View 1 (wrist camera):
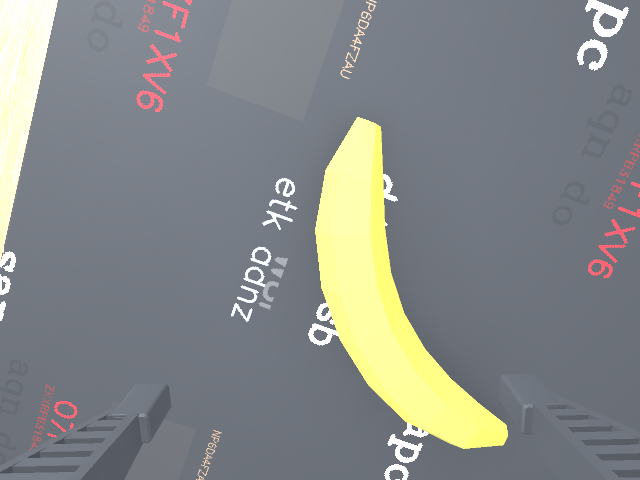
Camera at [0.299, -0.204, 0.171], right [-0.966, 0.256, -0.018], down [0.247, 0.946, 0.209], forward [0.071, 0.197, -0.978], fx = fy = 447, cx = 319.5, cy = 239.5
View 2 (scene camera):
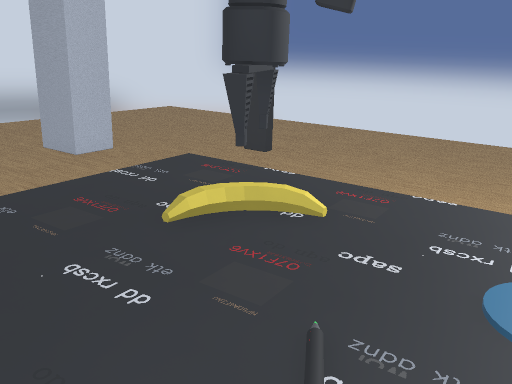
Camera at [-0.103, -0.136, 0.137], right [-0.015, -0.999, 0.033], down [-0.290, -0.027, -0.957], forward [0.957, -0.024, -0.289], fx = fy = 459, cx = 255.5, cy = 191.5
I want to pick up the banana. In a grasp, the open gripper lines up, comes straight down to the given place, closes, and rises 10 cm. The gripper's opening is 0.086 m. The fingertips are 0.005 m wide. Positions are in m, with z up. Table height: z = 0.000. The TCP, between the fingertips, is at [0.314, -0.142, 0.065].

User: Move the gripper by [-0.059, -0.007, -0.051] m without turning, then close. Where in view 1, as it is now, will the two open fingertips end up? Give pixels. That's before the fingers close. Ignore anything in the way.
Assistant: [366, 264] and [606, 257]

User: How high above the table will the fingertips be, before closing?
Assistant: 0.014 m

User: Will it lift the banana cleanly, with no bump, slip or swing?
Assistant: No.

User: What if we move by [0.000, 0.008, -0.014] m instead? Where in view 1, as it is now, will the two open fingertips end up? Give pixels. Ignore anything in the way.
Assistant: [195, 395] and [486, 387]

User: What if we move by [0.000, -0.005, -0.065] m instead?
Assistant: [221, 296] and [436, 289]

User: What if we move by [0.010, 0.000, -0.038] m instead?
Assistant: [182, 341] and [429, 334]

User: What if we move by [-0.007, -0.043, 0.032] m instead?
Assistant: [67, 268] and [565, 252]

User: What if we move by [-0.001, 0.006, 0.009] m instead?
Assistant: [169, 436] and [519, 428]
